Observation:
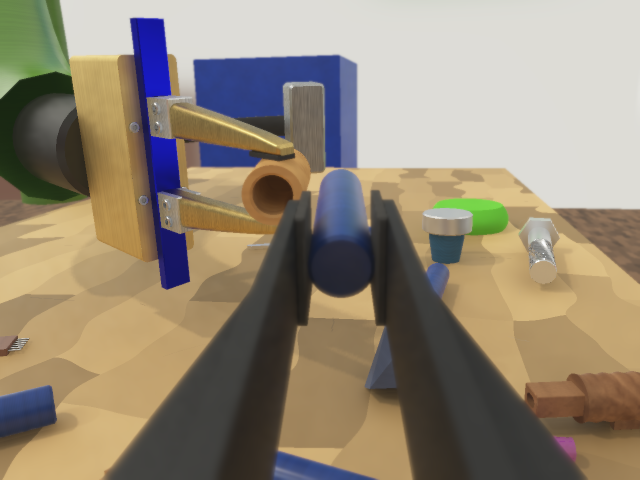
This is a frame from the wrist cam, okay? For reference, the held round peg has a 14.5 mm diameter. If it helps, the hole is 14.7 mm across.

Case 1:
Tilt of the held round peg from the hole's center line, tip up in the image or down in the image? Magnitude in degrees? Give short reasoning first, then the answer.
Tip at (340, 189)
50 mm back along its center line: (341, 231)
If it were straight, that would be at (337, 234)
The difference has a component of 3.6 px up in the image
At about 3.66 px/mm, that's 3.6 / 3.66 = 1.0 mm
Its back end leans asin(1.0 / 50) = 1° that way, so its tip points down in the image
Answer: Down, 1°
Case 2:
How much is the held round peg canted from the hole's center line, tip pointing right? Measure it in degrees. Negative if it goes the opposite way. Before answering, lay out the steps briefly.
Tip at (340, 189)
50 mm back along its center line: (341, 231)
If it were straight, that would be at (337, 234)
The difference has a component of 3.3 px right
At about 3.85 px/mm, that's 3.3 / 3.85 = 0.9 mm
Its back end leans asin(0.9 / 50) = 1° that way, so its tip points left
Answer: -1
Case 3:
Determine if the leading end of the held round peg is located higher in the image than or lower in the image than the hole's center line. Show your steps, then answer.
Tip at (340, 189), hole at (272, 195)
Gap along the axis ≈ 3.5 mm
Pushed straight in, it lands at (340, 186)
Its miss has a component of 9.7 px up in the image
Scale that way ≈ 2.75 px/mm
Offset = 9.7 / 2.75 = 3.5 mm
Answer: Higher
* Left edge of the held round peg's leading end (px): (322, 189)
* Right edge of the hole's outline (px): (292, 196)
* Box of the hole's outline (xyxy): [251, 175, 292, 215]
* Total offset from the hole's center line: 24.6 mm
